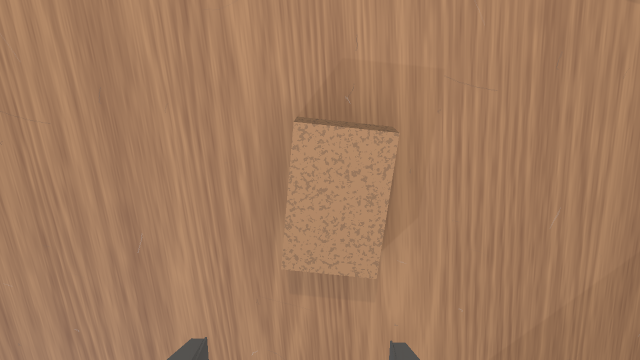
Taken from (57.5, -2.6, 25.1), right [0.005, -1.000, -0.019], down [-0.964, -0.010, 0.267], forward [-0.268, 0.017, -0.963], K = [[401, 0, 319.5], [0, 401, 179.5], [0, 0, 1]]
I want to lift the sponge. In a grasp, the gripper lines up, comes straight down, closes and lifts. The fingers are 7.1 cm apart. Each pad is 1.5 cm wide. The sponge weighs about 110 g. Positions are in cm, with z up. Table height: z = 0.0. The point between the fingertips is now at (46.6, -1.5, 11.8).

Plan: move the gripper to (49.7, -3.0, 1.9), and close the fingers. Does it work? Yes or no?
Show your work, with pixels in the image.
Open fingertips: (276, 200) and (392, 202)
Their height above the table: 1.9 cm
Way in: clear.
The fingers overlap it by 0.7 cm from their tips.
Width at the pads: 6.0 cm
Once gripped, the pads press on it about 5° from head-on.
Weight: about 110 g
Center of mass: (336, 197), 0.1 cm horizontally from the middle of where it's gripped
The pads can hold that.
Answer: Yes

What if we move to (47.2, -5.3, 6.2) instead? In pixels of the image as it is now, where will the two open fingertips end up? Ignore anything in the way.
(309, 272) and (445, 275)

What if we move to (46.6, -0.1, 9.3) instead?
(193, 314) and (350, 317)

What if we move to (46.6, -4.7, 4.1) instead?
(301, 262) and (424, 264)
